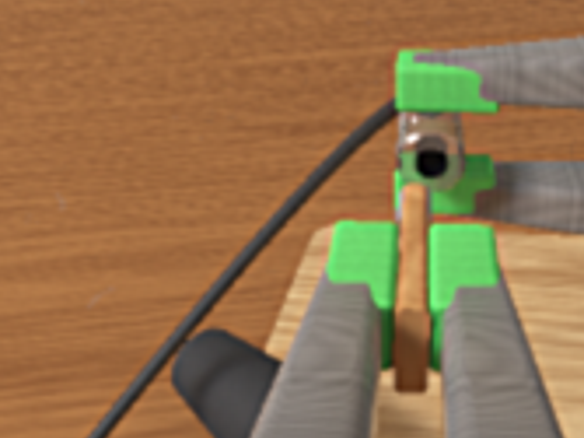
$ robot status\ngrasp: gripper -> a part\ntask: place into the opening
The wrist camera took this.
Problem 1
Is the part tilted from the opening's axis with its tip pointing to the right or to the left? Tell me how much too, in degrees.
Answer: 0°

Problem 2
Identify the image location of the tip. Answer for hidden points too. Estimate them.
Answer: x=415, y=197

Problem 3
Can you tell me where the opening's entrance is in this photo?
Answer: x=431, y=163

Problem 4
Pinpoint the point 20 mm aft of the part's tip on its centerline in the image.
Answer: x=413, y=283

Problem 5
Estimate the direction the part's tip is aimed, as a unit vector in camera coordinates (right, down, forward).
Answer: [0.03, -0.38, 0.92]

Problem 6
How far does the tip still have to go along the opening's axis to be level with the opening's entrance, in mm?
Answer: 11 mm

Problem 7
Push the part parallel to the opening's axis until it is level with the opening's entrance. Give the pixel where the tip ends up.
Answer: x=416, y=160
